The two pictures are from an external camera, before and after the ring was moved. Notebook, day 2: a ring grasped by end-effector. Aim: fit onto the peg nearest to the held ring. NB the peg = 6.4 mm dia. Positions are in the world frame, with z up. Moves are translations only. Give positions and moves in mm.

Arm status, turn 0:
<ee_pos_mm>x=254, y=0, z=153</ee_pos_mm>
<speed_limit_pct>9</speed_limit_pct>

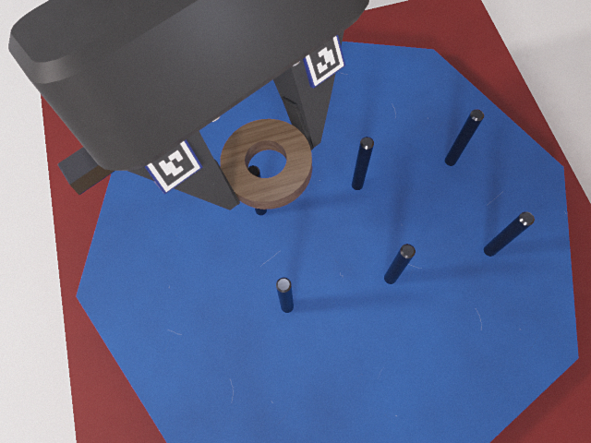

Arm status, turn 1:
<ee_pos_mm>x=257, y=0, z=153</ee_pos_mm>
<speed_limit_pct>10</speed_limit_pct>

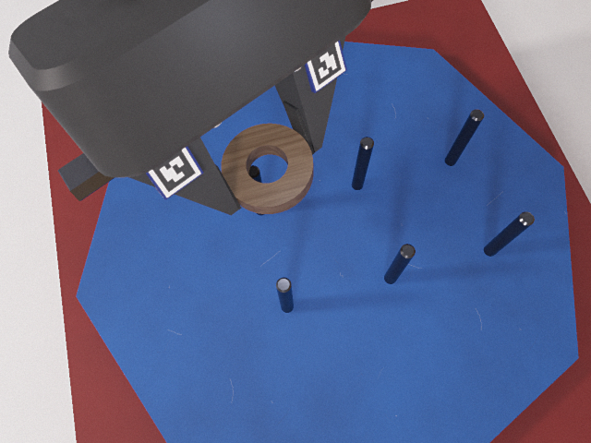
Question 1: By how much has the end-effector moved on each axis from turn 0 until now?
x=3, y=0, z=0
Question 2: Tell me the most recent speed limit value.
10%
